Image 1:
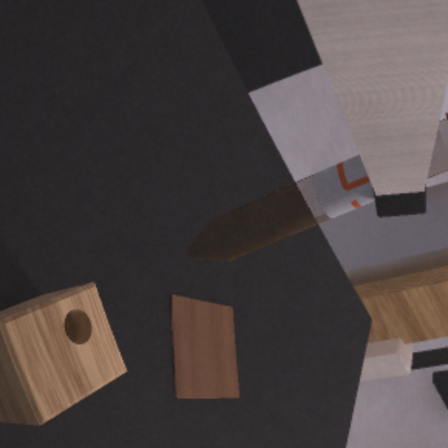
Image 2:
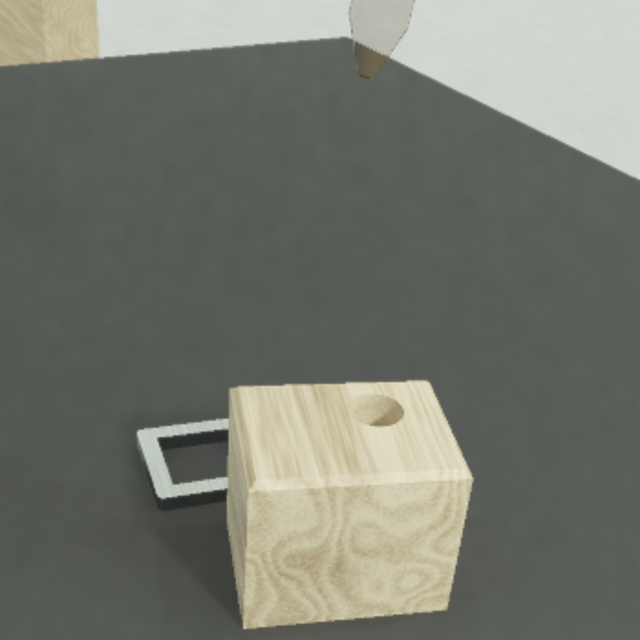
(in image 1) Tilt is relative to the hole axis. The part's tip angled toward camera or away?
toward
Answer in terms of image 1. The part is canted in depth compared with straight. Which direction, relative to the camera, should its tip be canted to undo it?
Away from the camera
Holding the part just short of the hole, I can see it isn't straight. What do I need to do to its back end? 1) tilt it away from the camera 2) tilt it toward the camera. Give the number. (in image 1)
2
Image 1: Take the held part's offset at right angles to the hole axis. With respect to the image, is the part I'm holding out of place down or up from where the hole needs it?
up
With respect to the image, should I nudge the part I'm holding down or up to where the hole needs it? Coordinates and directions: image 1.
down
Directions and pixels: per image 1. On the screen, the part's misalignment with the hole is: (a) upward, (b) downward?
(a) upward
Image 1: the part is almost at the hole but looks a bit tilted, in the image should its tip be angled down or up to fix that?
its tip should be angled up.
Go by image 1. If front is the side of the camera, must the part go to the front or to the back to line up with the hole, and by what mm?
To the back, 9.1 mm.
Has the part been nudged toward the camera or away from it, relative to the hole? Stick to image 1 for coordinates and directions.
Toward it
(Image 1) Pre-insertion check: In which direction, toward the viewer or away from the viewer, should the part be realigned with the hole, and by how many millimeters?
Away from the viewer, 9.1 mm
